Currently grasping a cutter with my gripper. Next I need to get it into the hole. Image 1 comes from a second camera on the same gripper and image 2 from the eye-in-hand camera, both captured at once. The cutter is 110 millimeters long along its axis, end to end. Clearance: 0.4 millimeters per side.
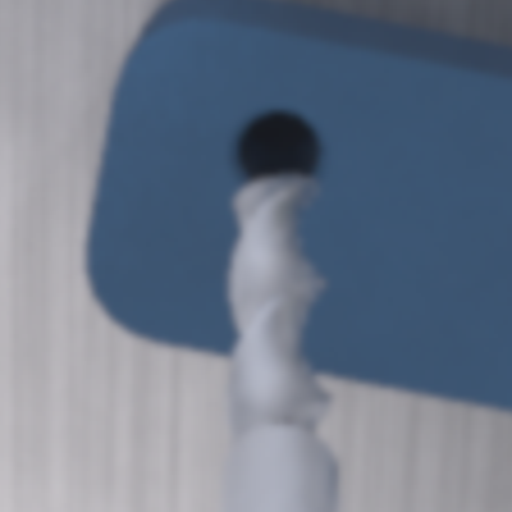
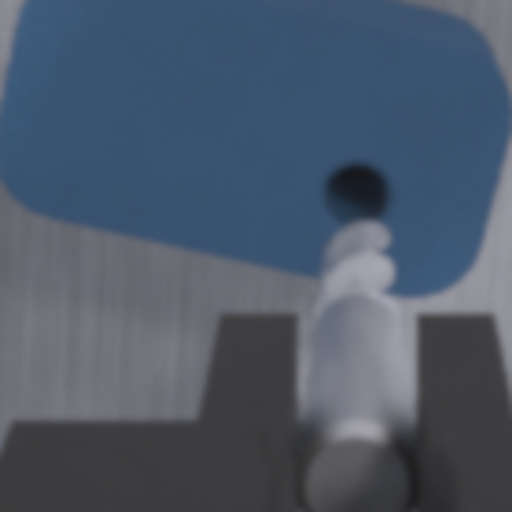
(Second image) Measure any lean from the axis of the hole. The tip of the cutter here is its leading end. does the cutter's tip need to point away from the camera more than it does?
no
